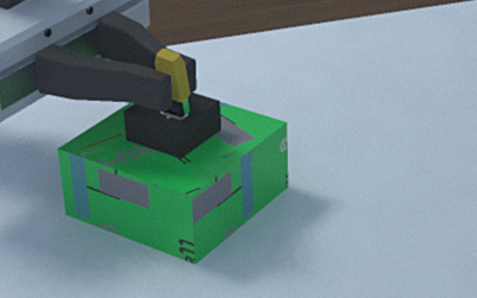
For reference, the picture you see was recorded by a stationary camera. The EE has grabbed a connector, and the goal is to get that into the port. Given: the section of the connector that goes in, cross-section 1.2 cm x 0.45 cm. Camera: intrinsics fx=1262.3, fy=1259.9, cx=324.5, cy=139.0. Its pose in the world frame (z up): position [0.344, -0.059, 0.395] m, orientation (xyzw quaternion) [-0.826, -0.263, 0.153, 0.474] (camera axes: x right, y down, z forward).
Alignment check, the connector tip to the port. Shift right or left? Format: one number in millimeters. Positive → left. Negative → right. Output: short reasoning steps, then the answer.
Tip at [178, 110], port at [174, 113]
Gap along the axis ≈ 3.2 mm
Pushed straight in, it lands at [179, 115]
Its miss has a component of 4.5 px right
Scale that way ≈ 1.86 px/mm
Offset = 4.5 / 1.86 = 2.4 mm
Answer: 2.4
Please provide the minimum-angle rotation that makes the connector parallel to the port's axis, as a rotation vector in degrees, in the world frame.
[-13, -6, 0]
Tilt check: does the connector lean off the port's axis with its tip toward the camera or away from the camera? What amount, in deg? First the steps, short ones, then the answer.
If it were straight, the connector would be seen about 61° from end-on
It's seen about 48° from end-on
Its top leans 61 - 48 = 13° toward the camera, so its tip points away from the camera
Answer: 13 degrees away
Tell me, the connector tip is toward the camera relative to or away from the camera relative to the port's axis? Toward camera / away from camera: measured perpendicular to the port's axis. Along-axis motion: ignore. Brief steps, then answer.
Tip at [178, 110], port at [174, 113]
Gap along the axis ≈ 3.2 mm
Pushed straight in, it lands at [179, 115]
Its miss has a component of 2.2 px toward the camera
Scale that way ≈ 0.89 px/mm
Offset = 2.2 / 0.89 = 2.5 mm
Answer: toward
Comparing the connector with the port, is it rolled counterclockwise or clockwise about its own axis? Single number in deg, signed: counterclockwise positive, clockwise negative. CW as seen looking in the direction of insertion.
0
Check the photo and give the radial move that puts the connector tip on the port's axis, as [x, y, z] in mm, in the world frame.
[-3.5, 0.2, 0.0]
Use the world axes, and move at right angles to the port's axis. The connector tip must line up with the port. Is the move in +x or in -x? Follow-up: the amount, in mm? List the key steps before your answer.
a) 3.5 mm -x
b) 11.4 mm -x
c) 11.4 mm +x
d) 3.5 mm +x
Move right ≈ -2.4 mm, along [0.73, 0.68, 0.00]
Move away from the camera ≈ 2.5 mm, along [-0.68, 0.73, 0.00]
x: -2.4 × 0.73 + 2.5 × -0.68 = -3.5 mm
Answer: a
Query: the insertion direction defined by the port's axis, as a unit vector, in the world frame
[0.00, 0.00, -1.00]
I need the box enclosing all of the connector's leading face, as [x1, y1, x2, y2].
[167, 104, 190, 116]
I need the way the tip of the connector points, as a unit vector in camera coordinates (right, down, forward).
[0.05, 0.71, 0.70]
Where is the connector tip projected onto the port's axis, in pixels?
[174, 108]
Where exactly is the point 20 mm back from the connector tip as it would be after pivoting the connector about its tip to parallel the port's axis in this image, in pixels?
[176, 77]
